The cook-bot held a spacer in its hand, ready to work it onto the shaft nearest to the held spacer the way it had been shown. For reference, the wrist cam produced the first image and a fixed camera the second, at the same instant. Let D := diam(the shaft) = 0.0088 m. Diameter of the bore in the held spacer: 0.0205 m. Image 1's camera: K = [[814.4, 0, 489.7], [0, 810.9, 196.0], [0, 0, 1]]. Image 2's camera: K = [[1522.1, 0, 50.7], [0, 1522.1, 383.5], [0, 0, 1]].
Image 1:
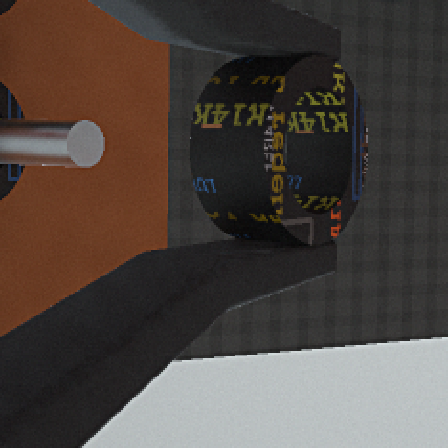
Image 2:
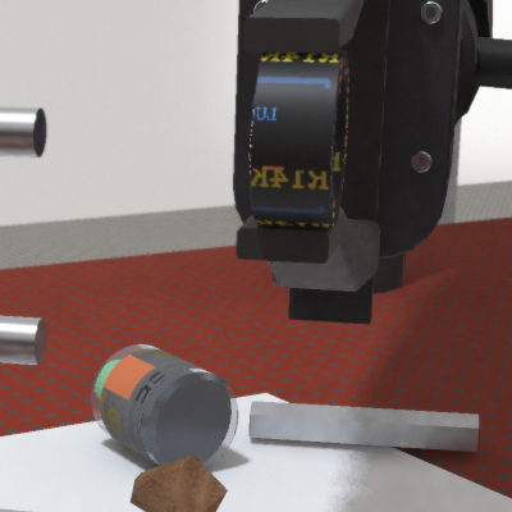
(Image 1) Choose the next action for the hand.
It's lined up and straight, so push it straight on.
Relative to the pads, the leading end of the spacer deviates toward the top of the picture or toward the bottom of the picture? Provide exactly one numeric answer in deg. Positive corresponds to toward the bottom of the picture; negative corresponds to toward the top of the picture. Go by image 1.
0.0
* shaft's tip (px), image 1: [86, 143]
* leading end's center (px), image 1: [251, 148]
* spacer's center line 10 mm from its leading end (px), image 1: [302, 150]
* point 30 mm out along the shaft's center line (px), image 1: [218, 147]
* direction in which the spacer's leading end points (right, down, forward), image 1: [-0.94, -0.04, 0.34]
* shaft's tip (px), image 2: [40, 132]
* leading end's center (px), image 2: [262, 137]
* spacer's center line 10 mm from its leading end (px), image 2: [319, 139]
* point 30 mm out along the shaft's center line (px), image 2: [205, 138]
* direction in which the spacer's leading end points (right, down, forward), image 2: [-0.96, -0.07, 0.26]
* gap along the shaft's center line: 39.4 mm
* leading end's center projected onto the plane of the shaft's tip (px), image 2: [45, 130]
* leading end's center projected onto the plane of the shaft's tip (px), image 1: [70, 143]
